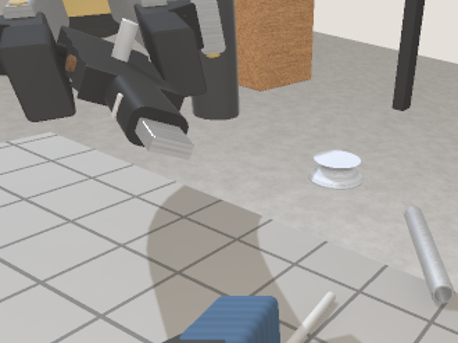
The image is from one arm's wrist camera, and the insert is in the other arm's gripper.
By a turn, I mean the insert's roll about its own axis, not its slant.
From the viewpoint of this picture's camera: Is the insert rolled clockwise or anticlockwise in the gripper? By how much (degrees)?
Clockwise, 30°
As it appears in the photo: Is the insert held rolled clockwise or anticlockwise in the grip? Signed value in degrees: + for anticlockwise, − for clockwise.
-30
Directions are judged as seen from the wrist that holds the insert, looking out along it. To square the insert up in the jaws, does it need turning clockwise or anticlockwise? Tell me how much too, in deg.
Clockwise, 30°
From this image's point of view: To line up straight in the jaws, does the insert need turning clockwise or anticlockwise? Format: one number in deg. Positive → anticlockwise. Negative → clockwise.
30
